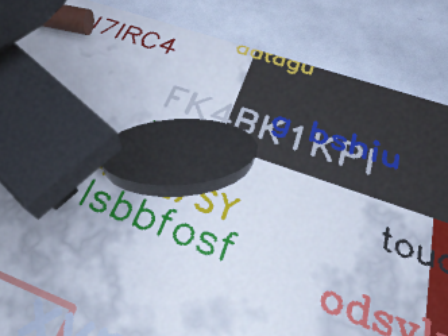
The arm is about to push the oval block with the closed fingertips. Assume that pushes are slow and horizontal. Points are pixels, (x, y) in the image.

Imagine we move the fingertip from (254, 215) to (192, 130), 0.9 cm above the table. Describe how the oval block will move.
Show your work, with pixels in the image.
In the image, it goes mostly up.
The center of mass is at (178, 157).
The push's line passes right of the center of mass.
Pushing up, right of the center of mass, turns it counterclockwise.
Answer: It slides, and turns counterclockwise by about 45° (seen from above).
